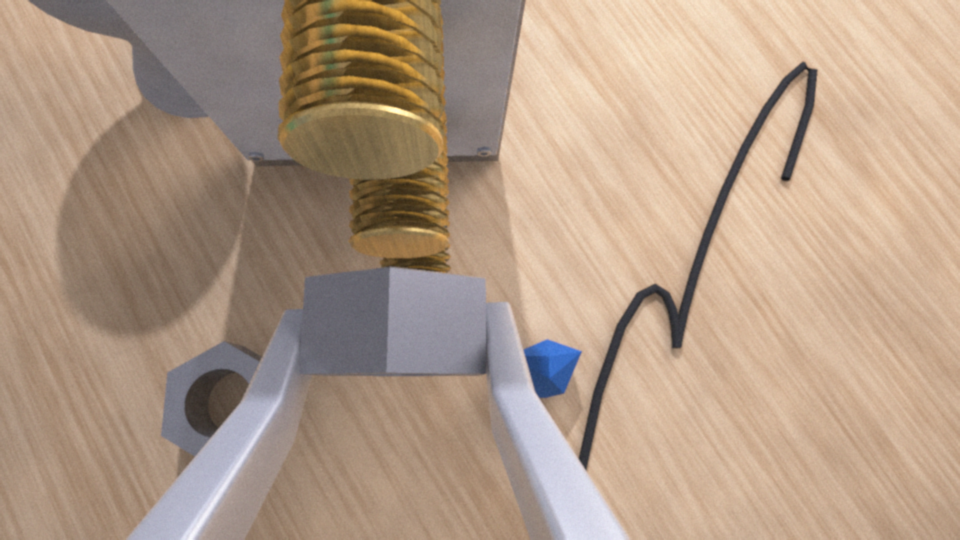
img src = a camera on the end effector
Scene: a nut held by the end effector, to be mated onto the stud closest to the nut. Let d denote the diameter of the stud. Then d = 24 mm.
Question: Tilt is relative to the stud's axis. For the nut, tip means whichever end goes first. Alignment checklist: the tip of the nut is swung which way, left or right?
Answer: right
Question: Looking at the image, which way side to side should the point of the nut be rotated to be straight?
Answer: Left
